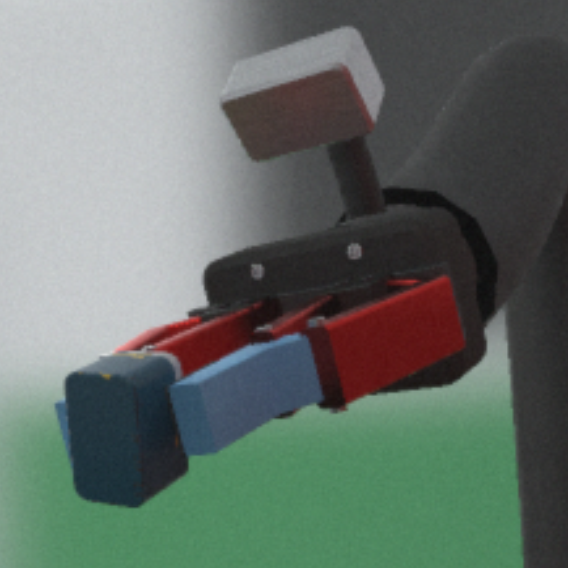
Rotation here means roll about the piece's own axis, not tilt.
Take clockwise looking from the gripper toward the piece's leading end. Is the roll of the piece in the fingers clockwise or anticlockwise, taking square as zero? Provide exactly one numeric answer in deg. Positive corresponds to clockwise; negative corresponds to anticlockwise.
-12
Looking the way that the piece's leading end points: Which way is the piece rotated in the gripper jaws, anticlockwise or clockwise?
Anticlockwise
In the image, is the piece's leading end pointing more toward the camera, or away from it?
Toward
